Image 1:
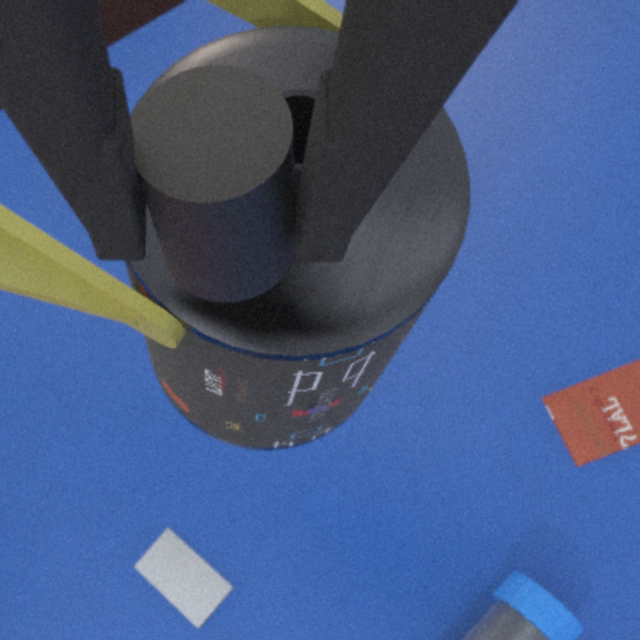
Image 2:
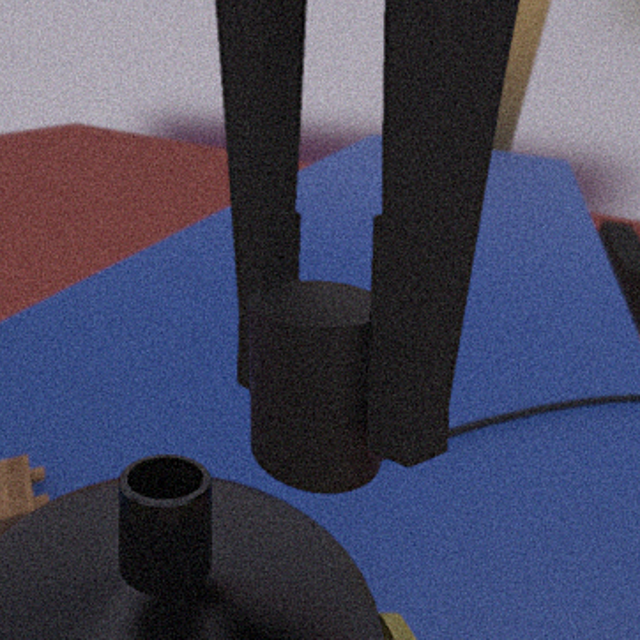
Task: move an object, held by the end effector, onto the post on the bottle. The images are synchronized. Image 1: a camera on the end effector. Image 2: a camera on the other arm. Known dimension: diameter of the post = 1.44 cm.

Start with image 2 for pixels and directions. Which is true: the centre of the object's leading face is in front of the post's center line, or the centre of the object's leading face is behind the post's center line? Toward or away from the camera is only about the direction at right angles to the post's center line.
Behind
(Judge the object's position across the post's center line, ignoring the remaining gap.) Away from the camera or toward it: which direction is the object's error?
Away from the camera.
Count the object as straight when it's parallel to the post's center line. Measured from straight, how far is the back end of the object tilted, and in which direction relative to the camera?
9°, toward the camera
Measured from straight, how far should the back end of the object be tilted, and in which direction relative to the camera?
9°, away from the camera
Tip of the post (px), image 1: (299, 129)
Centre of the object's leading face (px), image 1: (229, 243)
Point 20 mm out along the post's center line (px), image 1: (314, 44)
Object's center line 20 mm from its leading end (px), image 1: (214, 156)
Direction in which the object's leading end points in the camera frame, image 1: [0.10, 0.33, 0.94]
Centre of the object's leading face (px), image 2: (313, 449)
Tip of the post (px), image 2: (165, 476)
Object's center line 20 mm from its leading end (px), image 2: (314, 330)
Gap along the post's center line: 3.4 mm
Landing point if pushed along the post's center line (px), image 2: (313, 471)
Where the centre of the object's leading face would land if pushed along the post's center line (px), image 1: (229, 252)
